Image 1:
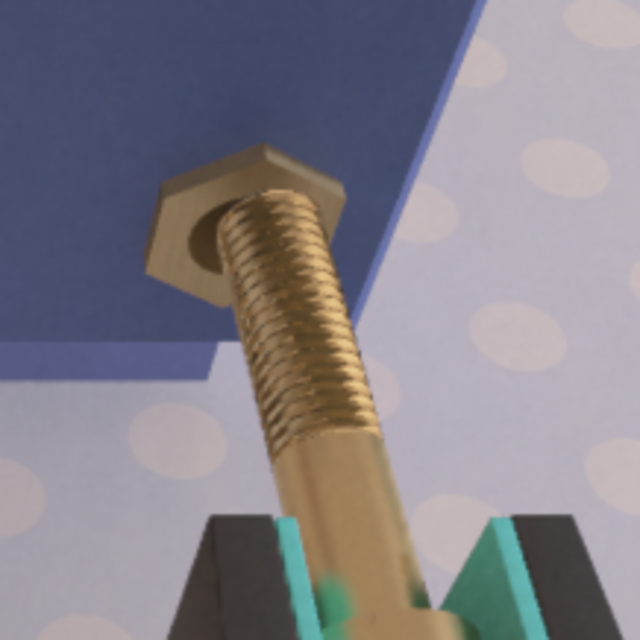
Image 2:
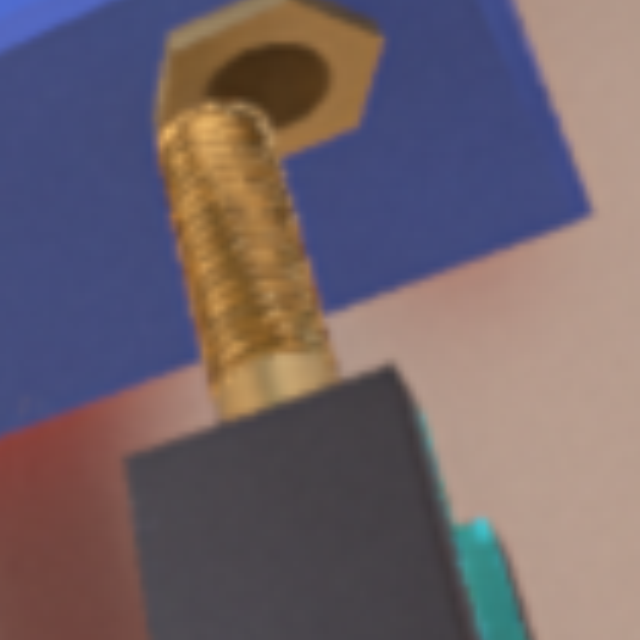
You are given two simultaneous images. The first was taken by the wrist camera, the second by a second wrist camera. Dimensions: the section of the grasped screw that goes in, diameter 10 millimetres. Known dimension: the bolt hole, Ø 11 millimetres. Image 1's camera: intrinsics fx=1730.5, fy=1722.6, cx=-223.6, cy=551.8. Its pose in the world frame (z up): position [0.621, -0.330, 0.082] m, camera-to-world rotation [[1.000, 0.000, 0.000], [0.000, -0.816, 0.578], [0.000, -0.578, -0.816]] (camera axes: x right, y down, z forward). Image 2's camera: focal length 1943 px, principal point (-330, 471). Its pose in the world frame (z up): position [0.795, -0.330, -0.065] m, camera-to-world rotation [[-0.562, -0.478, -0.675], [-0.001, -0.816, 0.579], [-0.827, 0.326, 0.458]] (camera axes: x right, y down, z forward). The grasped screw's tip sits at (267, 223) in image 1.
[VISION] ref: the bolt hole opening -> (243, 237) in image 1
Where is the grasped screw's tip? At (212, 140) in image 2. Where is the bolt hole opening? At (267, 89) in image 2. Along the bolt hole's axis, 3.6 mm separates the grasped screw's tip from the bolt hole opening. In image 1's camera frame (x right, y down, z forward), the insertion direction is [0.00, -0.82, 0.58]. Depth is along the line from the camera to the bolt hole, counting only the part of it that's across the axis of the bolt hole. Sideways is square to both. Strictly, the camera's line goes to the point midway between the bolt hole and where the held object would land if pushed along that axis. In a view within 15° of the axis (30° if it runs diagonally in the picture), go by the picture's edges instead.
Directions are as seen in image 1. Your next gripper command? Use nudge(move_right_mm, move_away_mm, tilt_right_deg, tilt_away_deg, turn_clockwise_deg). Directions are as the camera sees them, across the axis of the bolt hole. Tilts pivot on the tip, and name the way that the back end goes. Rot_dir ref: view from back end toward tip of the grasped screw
nudge(-2.5, 4.8, -1, -2, 0)
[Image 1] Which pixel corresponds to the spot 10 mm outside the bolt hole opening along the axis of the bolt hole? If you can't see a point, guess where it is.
(259, 310)
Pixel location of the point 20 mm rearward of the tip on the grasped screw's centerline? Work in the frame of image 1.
(309, 383)
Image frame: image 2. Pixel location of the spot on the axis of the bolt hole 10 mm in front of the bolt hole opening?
(288, 172)
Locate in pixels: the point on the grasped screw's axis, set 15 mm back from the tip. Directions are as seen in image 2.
(244, 265)
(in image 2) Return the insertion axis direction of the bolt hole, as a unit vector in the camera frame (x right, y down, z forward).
[0.00, -0.82, 0.58]
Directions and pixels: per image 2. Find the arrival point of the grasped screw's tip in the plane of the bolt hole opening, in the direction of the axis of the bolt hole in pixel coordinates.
(206, 111)
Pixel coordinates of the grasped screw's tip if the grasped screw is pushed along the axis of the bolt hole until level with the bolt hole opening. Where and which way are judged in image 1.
(261, 197)
